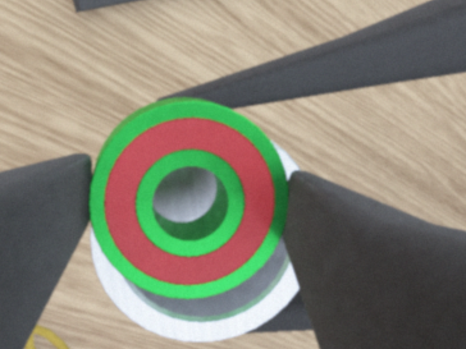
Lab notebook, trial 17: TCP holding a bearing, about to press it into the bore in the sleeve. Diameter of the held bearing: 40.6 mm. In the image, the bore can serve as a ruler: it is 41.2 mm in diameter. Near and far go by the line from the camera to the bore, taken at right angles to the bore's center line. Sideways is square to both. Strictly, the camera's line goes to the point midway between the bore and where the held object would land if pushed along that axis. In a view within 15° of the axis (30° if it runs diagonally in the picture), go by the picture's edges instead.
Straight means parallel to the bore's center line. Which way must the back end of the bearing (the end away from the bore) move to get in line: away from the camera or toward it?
Away from the camera
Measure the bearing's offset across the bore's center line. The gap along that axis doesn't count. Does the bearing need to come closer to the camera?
No.
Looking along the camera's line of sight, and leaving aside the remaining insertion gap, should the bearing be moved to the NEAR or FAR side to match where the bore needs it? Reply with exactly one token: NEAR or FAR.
FAR
